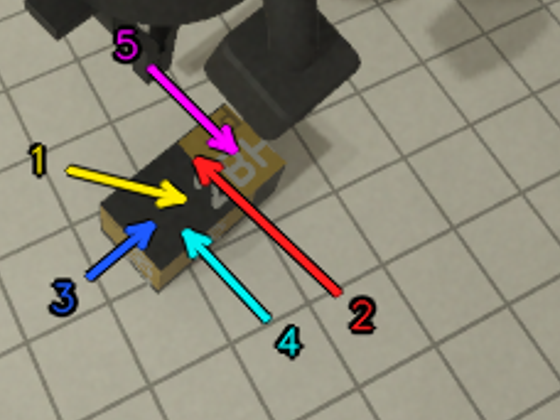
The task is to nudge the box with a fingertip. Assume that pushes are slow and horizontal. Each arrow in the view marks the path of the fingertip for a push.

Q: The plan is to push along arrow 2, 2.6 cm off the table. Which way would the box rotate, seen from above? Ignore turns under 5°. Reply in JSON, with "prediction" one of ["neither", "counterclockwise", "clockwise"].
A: {"prediction": "counterclockwise"}
